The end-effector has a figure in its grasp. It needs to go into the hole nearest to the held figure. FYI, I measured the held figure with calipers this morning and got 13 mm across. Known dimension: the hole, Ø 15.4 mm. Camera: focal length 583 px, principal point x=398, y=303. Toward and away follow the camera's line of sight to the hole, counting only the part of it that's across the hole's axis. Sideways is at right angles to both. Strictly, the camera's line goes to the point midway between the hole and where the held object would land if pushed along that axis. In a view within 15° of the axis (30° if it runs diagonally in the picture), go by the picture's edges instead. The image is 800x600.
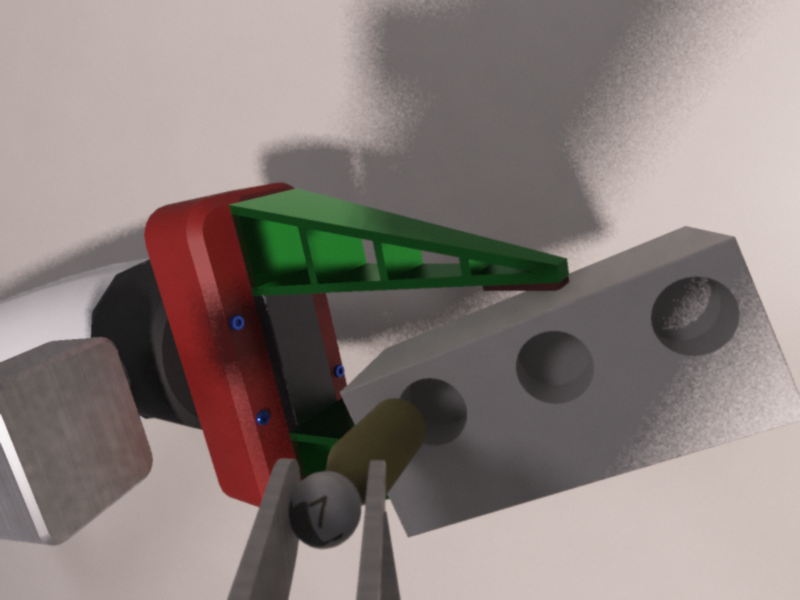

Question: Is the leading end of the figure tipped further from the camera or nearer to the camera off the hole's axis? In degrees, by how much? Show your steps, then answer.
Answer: If it were straight, the figure would be seen about 26° from end-on
It's seen about 29° from end-on
Its tail end leans 29 - 26 = 3° further from the camera, so its leading end points nearer to the camera
Answer: Nearer, 3°
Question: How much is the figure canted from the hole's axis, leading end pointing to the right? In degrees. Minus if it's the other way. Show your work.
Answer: Leading end at x=398, y=426
30 mm back along its center line: x=340, y=491
If it were straight, that would be at x=355, y=494
The difference has a component of 14.4 px to the left
At about 5.97 px/mm, that's 14.4 / 5.97 = 2.4 mm
Its tail end leans asin(2.4 / 30) = 5° that way, so its leading end points to the right
Answer: 5
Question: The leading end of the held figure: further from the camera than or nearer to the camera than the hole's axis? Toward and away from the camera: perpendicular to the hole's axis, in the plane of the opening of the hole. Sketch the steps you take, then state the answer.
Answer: Leading end at x=398, y=426, hole at x=431, y=412
Gap along the axis ≈ 2.6 mm
Pushed straight in, it lands at x=401, y=421
Its miss has a component of 24.0 px further from the camera
Scale that way ≈ 4.2 px/mm
Offset = 24.0 / 4.2 = 5.7 mm
Answer: Further
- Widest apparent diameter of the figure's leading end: 56 px
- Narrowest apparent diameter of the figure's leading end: 49 px
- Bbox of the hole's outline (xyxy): [397, 378, 467, 445]
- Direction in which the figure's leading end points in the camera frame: [0.33, -0.17, 0.93]
